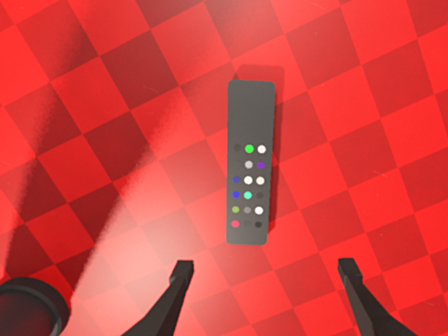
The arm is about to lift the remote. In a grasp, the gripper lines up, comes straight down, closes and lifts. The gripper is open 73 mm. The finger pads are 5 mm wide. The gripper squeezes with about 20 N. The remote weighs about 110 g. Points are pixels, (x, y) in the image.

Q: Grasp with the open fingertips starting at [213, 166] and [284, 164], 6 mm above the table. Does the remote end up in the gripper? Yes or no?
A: Yes
